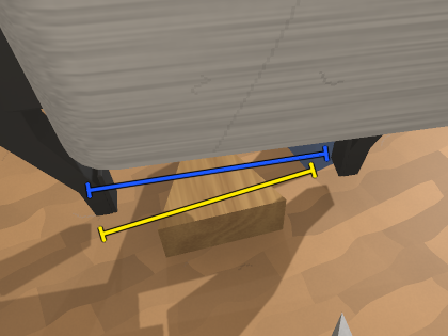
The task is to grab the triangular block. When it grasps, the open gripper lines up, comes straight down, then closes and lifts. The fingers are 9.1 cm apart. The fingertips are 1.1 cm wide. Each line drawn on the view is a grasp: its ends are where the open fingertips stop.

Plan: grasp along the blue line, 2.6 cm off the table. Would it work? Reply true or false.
false
